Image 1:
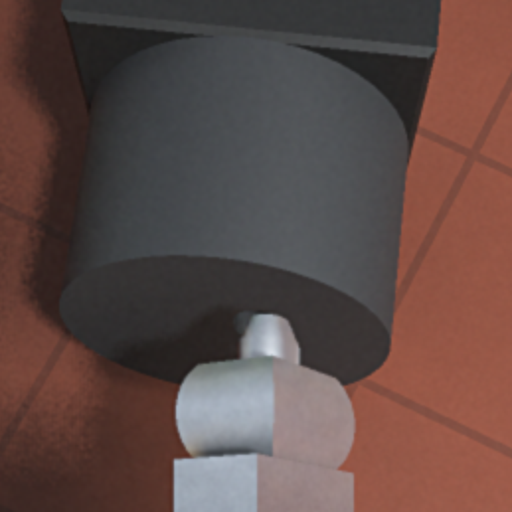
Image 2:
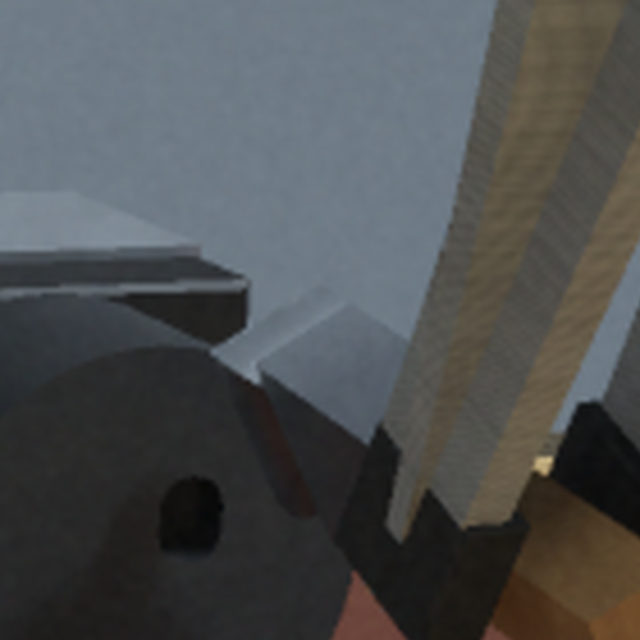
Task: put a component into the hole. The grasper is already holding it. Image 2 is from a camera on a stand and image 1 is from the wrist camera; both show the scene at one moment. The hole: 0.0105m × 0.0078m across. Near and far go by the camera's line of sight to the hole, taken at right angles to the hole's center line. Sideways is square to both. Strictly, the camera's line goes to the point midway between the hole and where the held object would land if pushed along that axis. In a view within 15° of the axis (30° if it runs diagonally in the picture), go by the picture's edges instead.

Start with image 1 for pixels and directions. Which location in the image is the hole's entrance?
[258, 325]
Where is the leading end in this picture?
[269, 319]
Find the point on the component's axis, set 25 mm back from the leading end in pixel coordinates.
[269, 507]
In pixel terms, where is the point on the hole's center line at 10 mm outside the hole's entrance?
[251, 387]
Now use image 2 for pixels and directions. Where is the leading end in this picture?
[249, 360]
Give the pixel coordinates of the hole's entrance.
[190, 519]
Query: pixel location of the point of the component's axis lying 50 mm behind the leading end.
[498, 537]
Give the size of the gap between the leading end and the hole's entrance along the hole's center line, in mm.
8.0 mm
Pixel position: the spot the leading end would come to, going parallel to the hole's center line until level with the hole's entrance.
[220, 346]
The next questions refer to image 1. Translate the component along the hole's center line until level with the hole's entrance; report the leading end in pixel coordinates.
[275, 264]
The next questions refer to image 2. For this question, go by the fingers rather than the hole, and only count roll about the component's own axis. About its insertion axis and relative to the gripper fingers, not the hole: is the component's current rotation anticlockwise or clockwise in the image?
anticlockwise
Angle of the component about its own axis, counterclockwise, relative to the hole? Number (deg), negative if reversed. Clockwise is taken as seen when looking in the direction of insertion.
31
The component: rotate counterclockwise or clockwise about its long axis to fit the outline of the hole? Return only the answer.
clockwise
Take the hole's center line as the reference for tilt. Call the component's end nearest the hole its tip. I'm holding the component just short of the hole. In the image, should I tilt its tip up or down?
Down
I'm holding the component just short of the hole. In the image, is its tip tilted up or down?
Up
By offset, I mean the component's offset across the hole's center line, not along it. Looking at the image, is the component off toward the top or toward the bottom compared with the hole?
It's off toward the top of the image.
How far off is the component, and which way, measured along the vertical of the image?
19.1 mm toward the top
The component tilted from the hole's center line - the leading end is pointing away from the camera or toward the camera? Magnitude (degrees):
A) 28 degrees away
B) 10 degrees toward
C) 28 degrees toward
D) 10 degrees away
B
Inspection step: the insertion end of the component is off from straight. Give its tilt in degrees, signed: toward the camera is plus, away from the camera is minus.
10°
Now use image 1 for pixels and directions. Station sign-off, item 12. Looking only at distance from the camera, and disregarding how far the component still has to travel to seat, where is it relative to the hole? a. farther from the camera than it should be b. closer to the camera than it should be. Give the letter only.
b
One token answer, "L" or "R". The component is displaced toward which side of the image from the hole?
R
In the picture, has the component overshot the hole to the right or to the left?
It has overshot to the right.
